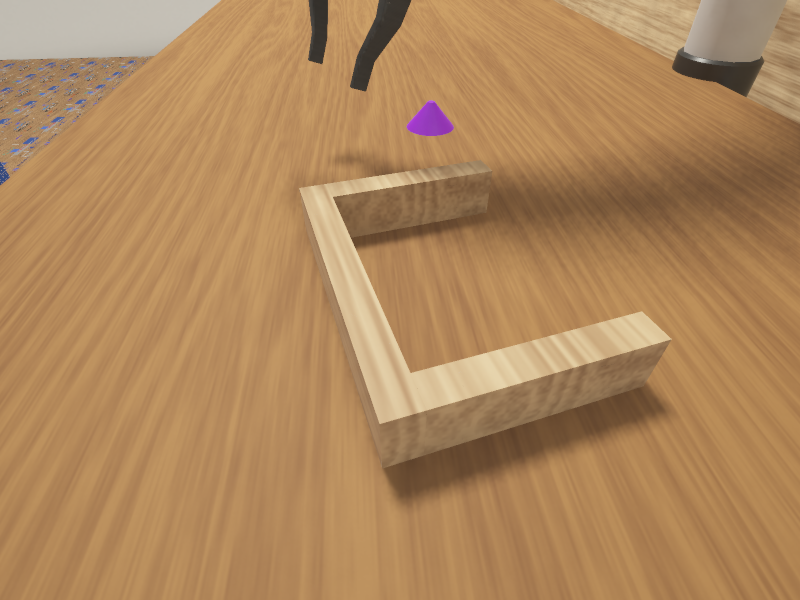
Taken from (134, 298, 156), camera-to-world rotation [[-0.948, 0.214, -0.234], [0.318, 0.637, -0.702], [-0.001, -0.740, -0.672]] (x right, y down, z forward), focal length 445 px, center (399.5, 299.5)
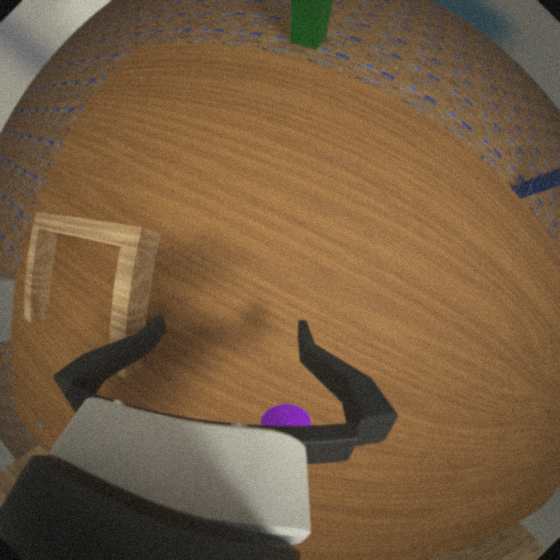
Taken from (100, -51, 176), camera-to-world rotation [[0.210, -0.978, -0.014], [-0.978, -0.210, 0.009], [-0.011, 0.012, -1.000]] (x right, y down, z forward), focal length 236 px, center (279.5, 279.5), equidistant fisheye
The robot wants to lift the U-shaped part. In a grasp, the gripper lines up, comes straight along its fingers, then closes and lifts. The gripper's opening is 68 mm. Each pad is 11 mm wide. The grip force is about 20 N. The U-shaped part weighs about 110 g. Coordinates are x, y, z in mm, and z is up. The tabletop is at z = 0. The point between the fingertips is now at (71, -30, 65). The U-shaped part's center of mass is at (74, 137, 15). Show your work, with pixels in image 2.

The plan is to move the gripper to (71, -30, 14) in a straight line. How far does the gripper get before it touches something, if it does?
Path of the gripper's tip: (227, 327) to (244, 312)
Height above the table: 65 mm to 14 mm
Nothing is in the way.
Answer: All the way
